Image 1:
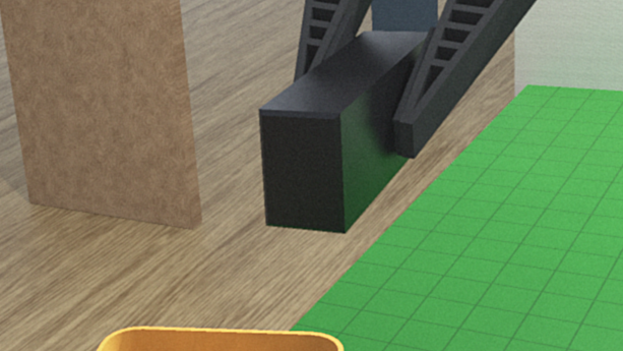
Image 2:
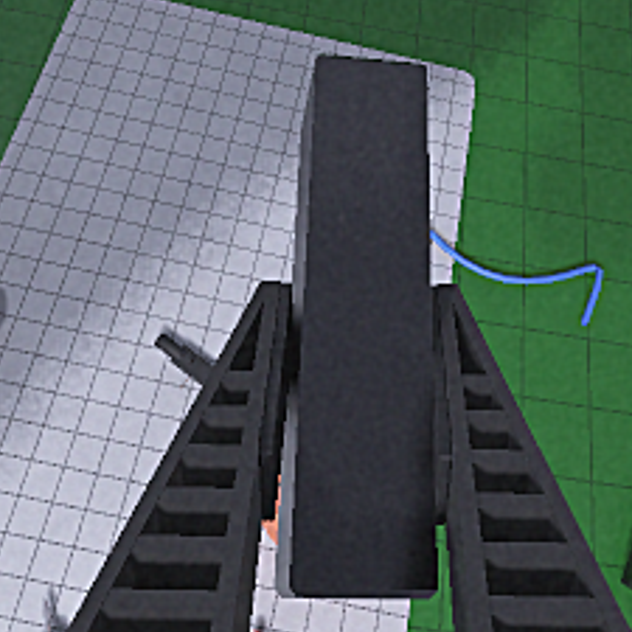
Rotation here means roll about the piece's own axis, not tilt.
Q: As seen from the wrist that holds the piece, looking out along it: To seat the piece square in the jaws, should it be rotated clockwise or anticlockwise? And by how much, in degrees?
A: Anticlockwise, 8 degrees

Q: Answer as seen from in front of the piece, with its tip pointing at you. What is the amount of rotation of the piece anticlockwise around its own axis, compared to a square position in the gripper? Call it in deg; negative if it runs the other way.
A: 8

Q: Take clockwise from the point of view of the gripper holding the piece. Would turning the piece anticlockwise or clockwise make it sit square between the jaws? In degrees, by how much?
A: Anticlockwise, 8 degrees

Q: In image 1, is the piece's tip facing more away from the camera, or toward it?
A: Toward

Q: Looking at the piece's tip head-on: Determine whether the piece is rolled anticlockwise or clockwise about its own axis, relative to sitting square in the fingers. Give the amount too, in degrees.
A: Anticlockwise, 8 degrees
